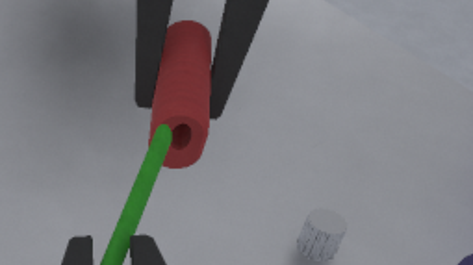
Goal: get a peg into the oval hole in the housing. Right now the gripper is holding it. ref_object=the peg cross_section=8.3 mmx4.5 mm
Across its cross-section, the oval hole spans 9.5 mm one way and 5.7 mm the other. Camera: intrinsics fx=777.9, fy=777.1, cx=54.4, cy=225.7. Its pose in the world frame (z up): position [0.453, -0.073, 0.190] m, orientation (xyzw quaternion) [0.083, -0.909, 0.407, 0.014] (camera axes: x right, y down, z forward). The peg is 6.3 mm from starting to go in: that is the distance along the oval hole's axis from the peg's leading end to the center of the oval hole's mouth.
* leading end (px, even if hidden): (163, 135)

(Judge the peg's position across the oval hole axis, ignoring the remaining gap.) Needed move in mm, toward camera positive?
-5.7 mm

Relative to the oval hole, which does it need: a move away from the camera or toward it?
away

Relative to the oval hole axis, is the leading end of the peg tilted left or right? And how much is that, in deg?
right, 11°

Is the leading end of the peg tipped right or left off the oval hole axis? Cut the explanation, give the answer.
right

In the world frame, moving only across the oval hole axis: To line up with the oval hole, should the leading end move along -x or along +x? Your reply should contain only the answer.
-x
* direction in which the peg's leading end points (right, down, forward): [0.34, -0.69, 0.64]

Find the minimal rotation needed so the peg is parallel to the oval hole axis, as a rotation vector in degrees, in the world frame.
[0, 1, 11]
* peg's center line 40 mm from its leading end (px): (119, 244)
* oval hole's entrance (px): (180, 136)
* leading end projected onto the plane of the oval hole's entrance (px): (165, 119)

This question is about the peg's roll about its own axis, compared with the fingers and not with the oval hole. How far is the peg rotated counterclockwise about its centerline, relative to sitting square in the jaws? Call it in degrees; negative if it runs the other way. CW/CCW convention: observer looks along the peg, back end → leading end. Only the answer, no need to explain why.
-1

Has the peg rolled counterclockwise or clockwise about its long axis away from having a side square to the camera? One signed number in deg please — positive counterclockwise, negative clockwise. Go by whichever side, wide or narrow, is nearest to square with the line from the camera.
12
